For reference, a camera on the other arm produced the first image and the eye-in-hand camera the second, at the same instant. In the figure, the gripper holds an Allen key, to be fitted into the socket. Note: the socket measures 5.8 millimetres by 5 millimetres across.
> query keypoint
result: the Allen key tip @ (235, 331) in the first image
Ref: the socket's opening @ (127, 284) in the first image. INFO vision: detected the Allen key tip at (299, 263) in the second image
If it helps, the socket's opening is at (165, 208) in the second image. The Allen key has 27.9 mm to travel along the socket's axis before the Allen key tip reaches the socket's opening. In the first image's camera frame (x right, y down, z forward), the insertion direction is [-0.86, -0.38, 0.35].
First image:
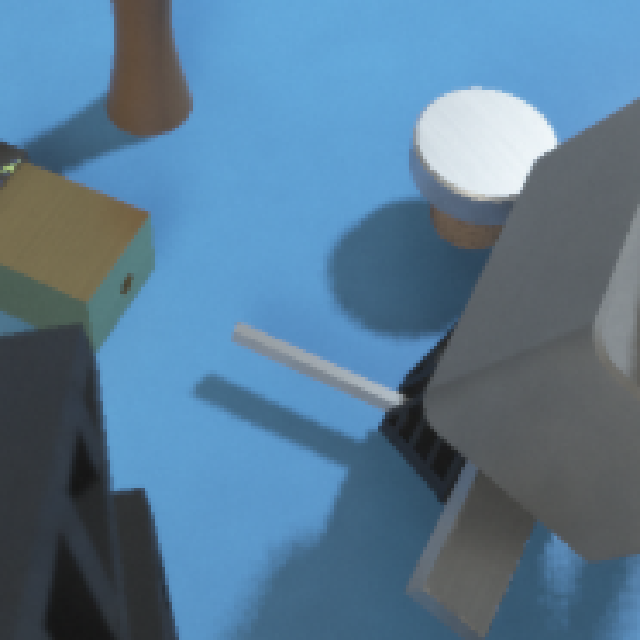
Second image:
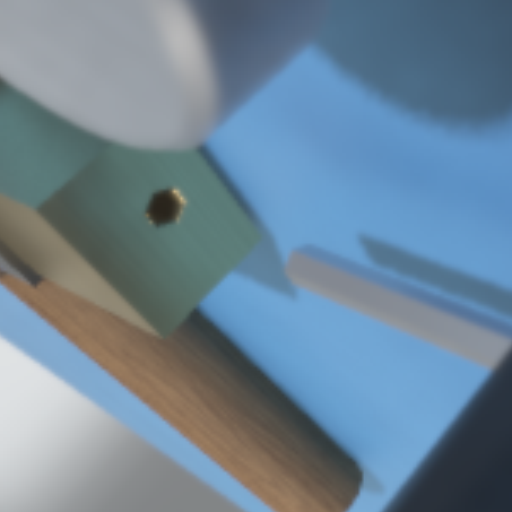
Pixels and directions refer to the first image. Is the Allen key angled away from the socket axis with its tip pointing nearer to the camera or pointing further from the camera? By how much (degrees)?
0 degrees

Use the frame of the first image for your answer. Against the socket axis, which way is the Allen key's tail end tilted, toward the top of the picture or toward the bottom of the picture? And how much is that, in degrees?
down, 1 degree

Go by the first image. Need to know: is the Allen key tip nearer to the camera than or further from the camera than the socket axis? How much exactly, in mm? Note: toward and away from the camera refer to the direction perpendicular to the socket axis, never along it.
0 mm

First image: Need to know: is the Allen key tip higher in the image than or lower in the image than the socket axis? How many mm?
0 mm

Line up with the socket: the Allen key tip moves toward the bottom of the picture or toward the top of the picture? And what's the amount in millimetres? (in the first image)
0 mm
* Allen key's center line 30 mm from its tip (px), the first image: (356, 386)
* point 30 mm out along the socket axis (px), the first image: (243, 335)
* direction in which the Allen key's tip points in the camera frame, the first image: [-0.85, -0.39, 0.36]
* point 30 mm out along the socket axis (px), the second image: (311, 267)
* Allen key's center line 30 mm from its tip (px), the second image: (484, 340)
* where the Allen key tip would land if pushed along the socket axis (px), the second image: (165, 208)
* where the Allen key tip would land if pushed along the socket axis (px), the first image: (127, 284)
